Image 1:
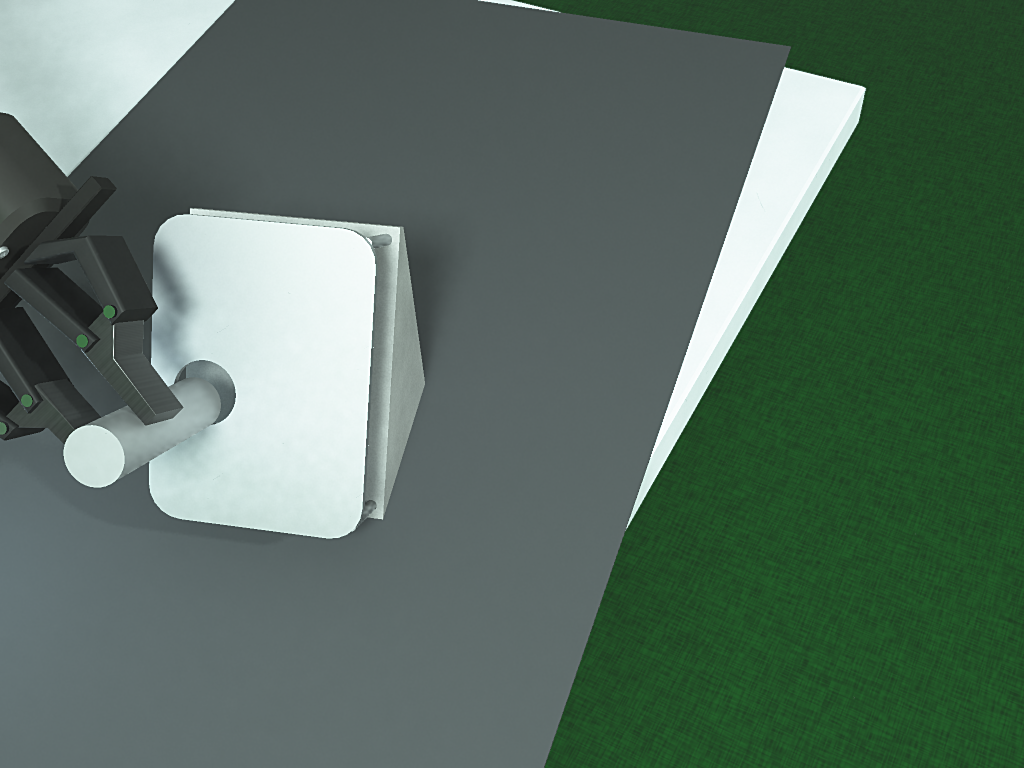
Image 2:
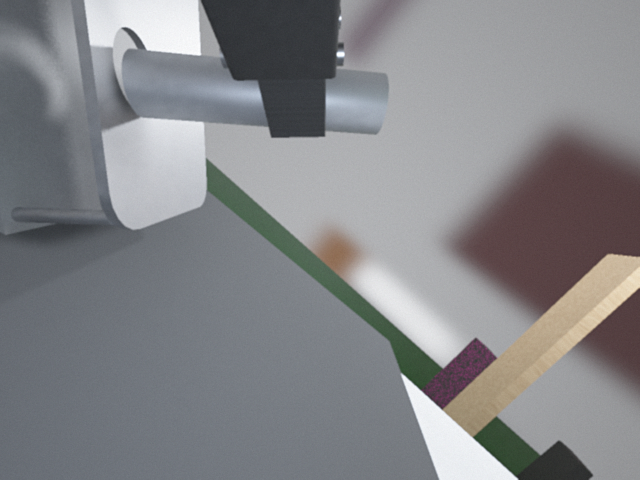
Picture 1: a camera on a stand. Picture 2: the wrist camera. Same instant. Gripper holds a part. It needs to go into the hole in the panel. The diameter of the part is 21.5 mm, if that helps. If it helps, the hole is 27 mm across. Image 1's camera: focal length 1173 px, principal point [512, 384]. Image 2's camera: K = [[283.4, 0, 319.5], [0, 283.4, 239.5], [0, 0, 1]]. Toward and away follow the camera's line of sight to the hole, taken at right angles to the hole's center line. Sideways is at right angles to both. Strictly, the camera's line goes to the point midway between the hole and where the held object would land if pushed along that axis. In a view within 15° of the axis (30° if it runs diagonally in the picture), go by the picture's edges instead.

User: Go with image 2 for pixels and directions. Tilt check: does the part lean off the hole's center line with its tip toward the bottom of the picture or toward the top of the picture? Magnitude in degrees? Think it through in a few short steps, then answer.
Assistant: Tip at [139, 84]
50 mm back along its center line: [282, 97]
If it were straight, that would be at [282, 94]
The difference has a component of 2.7 px toward the bottom of the picture
At about 3.05 px/mm, that's 2.7 / 3.05 = 0.9 mm
Its tail end leans asin(0.9 / 50) = 1° that way, so its tip points toward the top of the picture
So: 1 degree up

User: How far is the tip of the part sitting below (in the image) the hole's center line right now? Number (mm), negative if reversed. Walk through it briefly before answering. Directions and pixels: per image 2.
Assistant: Tip at [139, 84], hole at [137, 73]
Gap along the axis ≈ 1.7 mm
Pushed straight in, it lands at [134, 84]
Its miss has a component of 11.6 px toward the bottom of the picture
Scale that way ≈ 3.31 px/mm
Offset = 11.6 / 3.31 = 3.5 mm
So: +3.5

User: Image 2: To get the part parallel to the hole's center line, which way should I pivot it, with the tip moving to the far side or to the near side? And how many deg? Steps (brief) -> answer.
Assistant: If it were straight, the part would be seen about 63° from end-on
It's seen about 66° from end-on
Its tail end leans 66 - 63 = 3° to the far side, so its tip points to the near side
So: 3 degrees to the far side

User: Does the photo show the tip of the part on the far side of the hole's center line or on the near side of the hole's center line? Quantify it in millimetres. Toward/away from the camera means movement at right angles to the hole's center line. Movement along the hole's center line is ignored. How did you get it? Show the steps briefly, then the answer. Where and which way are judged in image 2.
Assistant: Image 2: tip at [139, 84], hole at [137, 73]
Image 1: tip at [195, 403], hole at [204, 392]
Let g be the gap along the axis, d the offset away from image 2's camera, and s the offset downward in image 2
s ≈ 3.5 mm
In image 2 it looks -0.2 mm out along the axis: 0.9 g + 0.45 d - 0.01 s = -0.2
In image 1 it looks 4.9 mm out along the axis: 0.45 g - 0.87 d + 0.23 s = 4.9
Solving: g = 1.7 mm, d = -3.8 mm
So: 3.8 mm to the near side
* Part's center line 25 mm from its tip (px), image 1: [170, 416]
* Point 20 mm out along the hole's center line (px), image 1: [182, 402]
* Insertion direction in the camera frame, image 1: [0.17, -0.18, 0.97]
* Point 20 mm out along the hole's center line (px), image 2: [195, 77]
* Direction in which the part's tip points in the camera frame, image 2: [-0.99, -0.03, -0.11]
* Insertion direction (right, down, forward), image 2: [-1.00, -0.03, -0.07]
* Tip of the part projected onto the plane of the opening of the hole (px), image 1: [197, 402]

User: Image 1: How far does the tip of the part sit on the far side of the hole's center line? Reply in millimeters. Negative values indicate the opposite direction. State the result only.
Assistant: +4.7
